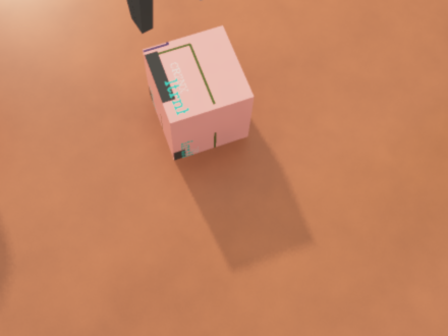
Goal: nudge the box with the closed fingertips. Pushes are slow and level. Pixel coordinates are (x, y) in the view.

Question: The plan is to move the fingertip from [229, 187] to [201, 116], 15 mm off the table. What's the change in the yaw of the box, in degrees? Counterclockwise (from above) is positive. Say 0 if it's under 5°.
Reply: 0
